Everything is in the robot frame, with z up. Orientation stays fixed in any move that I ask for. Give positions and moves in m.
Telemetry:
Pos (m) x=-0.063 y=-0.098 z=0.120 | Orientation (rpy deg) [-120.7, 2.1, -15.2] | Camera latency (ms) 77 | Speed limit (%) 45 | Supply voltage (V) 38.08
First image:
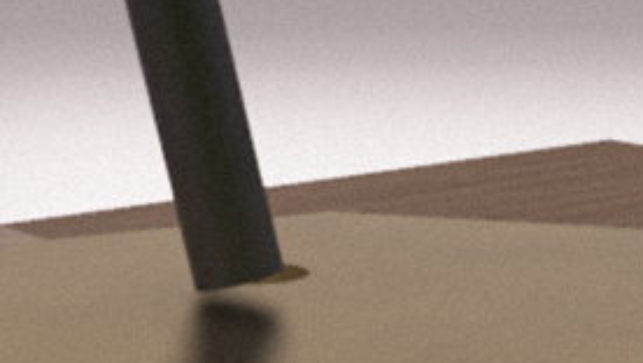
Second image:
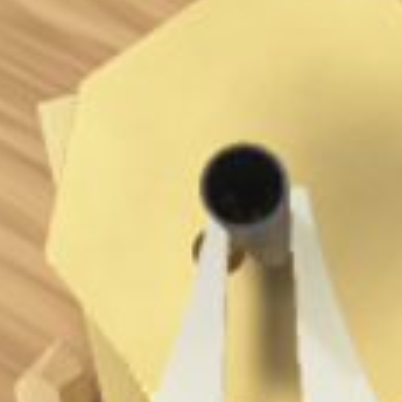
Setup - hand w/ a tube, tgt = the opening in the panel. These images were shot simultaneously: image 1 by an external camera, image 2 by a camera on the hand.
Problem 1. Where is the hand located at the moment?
x=-0.063 y=-0.098 z=0.120

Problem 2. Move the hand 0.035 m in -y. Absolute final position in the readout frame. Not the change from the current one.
x=-0.063 y=-0.133 z=0.120

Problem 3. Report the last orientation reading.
[-120.7, 2.1, -15.2]
